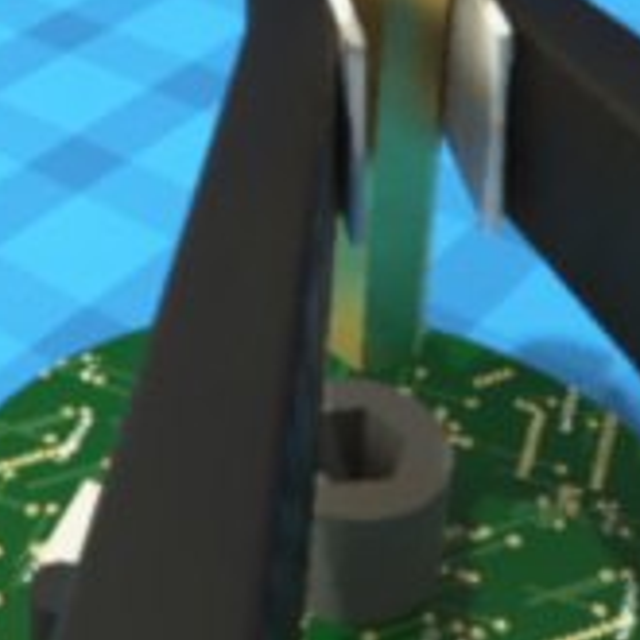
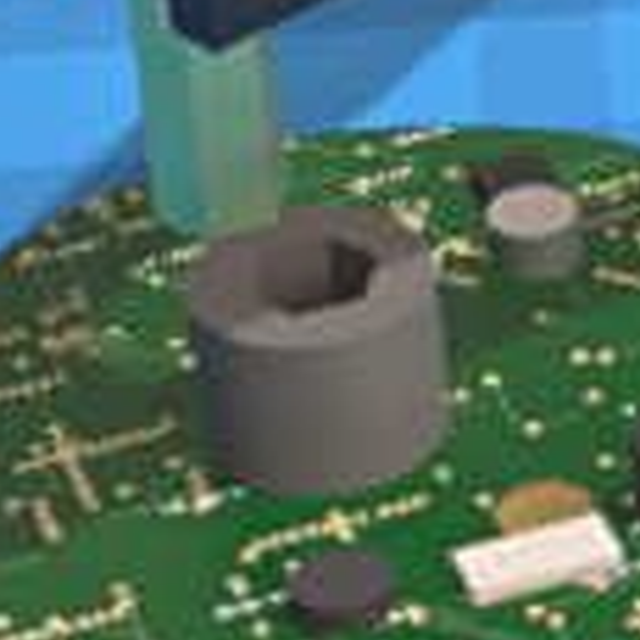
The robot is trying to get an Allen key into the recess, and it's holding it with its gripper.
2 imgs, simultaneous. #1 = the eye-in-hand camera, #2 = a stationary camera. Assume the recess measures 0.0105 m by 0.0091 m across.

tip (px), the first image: (371, 341)
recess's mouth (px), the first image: (350, 444)
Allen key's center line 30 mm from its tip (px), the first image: (392, 54)
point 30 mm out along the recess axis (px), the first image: (370, 166)
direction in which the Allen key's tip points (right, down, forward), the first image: [0.03, 0.88, 0.48]
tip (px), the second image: (223, 208)
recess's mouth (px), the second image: (309, 275)
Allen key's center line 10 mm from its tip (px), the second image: (208, 88)
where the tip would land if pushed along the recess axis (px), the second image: (233, 295)
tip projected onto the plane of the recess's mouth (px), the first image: (366, 404)
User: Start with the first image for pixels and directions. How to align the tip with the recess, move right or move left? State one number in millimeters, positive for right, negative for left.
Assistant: -1.1
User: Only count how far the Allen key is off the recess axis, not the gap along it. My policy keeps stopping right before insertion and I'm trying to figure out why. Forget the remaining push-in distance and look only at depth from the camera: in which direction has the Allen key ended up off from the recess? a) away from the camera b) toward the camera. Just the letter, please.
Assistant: a
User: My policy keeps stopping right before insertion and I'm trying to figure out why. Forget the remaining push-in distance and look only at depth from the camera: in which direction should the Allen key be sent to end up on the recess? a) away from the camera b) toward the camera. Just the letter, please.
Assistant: b
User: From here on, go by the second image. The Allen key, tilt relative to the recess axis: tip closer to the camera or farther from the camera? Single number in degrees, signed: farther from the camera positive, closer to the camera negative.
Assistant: 0
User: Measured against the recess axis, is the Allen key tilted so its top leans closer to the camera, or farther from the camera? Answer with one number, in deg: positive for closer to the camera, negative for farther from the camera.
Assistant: 0
